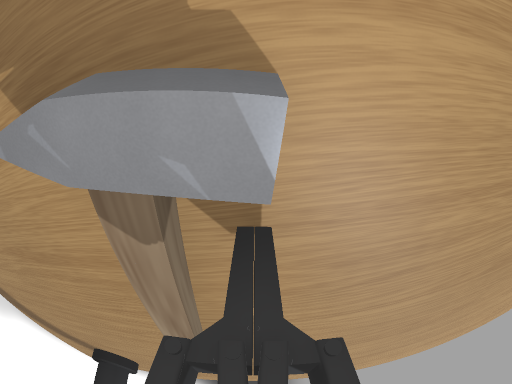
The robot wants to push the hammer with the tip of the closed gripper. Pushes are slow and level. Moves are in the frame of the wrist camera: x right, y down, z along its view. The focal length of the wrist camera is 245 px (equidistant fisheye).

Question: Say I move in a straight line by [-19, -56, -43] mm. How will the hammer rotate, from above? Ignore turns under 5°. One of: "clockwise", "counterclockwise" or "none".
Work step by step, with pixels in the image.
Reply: The push goes from [254, 241] to [175, 46].
In the image, it goes mostly up.
The center of mass is at [130, 156]. Projected to the push's height, it's at [137, 148].
The push's line passes right of the center of mass.
Pushing up, right of the center of mass, turns it counterclockwise.
Answer: counterclockwise

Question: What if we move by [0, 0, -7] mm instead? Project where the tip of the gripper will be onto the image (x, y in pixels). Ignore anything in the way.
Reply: [254, 245]
